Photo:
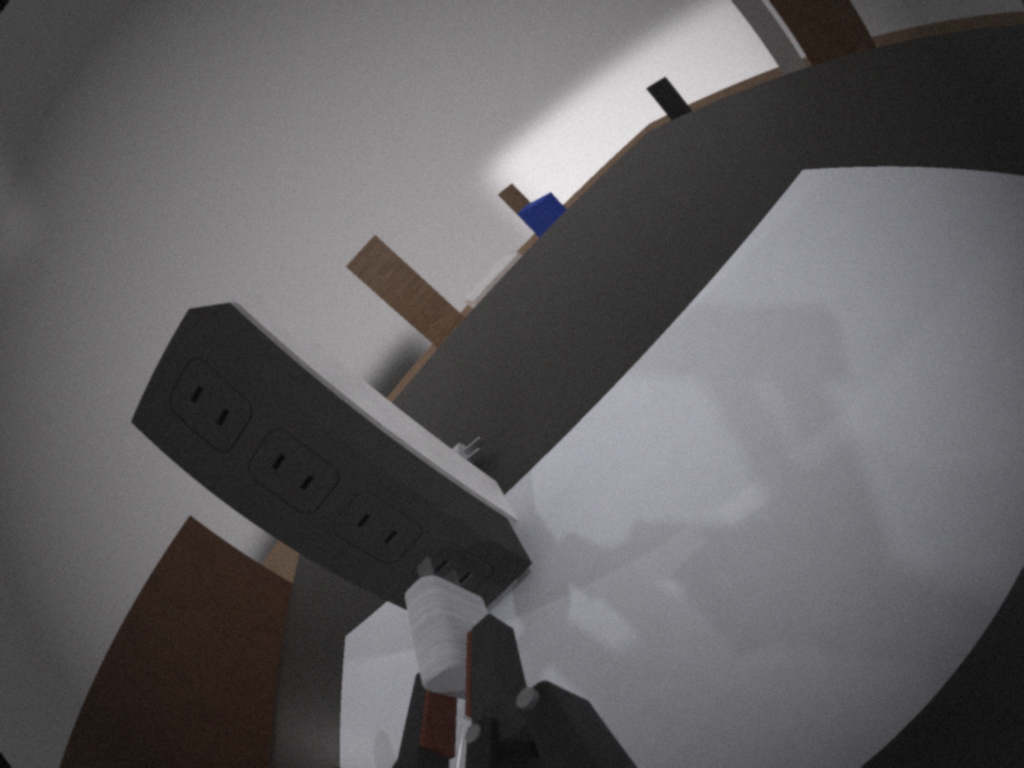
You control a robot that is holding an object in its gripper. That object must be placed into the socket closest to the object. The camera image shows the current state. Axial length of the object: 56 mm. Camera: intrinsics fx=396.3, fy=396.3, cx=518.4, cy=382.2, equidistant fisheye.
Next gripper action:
Shift the object 6 mm right and 11 mm away from the camera. Then guide it straight in.

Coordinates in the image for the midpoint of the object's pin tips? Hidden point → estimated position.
(436, 568)

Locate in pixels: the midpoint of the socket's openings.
(453, 572)

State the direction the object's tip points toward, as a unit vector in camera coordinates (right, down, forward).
[-0.34, -0.26, 0.91]

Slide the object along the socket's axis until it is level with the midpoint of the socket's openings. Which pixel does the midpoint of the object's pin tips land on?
(433, 556)

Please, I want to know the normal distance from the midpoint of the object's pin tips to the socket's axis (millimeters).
13 mm
